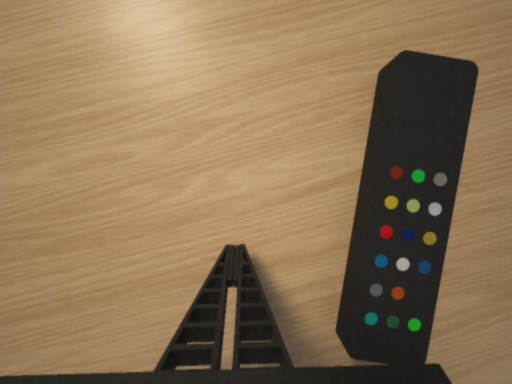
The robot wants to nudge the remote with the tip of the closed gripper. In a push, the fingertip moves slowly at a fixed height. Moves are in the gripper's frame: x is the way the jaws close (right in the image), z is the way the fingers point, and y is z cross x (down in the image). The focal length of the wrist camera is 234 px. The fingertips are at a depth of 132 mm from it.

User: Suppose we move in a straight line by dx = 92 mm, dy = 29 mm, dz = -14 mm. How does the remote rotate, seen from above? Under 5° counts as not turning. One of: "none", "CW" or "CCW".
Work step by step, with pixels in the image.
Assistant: The push goes from (235, 248) to (397, 301).
In the image, it goes mostly right.
The center of mass is at (401, 211).
The push's line passes below the center of mass.
Pushing right, below the center of mass, turns it counterclockwise.
Answer: CCW

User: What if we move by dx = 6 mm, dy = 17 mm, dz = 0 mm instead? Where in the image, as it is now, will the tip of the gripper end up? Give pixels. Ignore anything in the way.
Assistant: (247, 270)

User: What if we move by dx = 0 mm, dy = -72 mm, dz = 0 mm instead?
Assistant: (227, 117)
